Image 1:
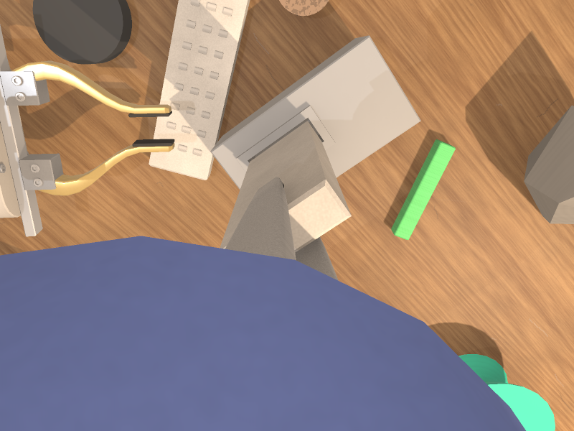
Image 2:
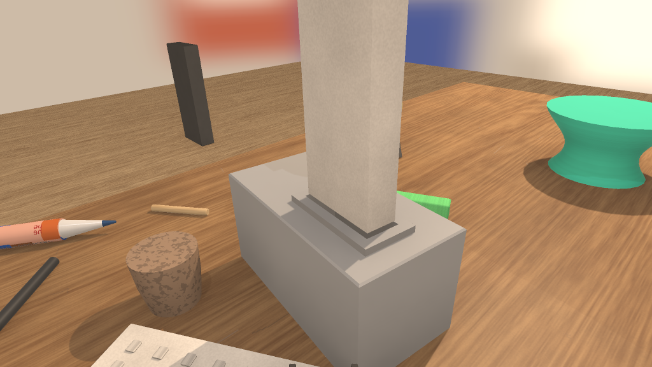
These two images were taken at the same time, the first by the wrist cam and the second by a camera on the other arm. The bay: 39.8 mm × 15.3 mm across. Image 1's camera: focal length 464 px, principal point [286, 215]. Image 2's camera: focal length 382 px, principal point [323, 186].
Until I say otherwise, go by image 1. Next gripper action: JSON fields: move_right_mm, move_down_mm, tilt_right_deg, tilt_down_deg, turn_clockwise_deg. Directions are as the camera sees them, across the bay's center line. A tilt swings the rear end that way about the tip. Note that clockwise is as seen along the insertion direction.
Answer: {"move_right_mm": 0.1, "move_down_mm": 0.0, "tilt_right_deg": 0, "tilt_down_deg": 0, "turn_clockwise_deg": 0}
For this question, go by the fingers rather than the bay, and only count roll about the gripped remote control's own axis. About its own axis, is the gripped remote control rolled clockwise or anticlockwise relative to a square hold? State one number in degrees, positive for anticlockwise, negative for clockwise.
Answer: 0
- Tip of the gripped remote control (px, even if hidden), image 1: [285, 151]
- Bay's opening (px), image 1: [285, 151]
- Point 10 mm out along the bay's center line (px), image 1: [285, 154]
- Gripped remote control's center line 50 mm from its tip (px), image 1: [285, 173]
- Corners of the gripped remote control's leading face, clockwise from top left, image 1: [253, 161], [306, 123], [318, 140], [264, 177]
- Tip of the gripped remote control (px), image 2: [348, 208]
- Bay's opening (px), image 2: [348, 209]
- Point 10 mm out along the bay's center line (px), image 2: [348, 186]
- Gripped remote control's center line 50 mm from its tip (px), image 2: [348, 80]
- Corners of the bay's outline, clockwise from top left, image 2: [305, 195], [334, 185], [398, 224], [366, 239]
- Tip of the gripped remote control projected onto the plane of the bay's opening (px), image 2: [348, 209]
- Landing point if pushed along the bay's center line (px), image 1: [285, 151]
